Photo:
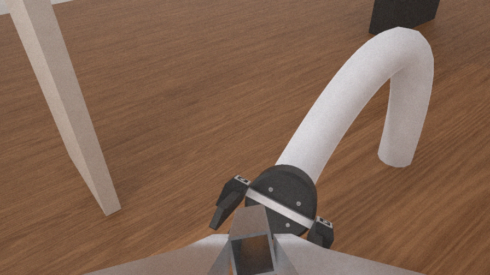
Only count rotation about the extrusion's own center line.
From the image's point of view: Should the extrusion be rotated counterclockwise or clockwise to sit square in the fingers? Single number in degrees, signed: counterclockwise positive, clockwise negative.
-10
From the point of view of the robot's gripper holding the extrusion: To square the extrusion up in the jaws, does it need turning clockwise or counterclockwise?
clockwise
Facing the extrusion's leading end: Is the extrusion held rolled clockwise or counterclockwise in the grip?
clockwise
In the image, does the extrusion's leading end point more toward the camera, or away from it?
away
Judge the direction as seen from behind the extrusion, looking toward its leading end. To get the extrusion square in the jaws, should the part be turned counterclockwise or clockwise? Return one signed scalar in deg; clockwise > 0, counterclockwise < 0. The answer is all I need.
10
